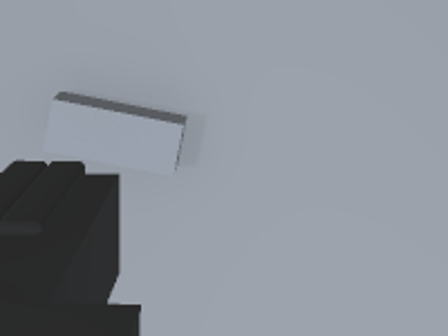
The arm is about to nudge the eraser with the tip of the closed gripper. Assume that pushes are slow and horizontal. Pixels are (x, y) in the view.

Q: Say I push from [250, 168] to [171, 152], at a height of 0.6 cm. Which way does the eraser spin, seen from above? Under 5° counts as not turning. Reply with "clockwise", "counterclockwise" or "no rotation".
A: no rotation
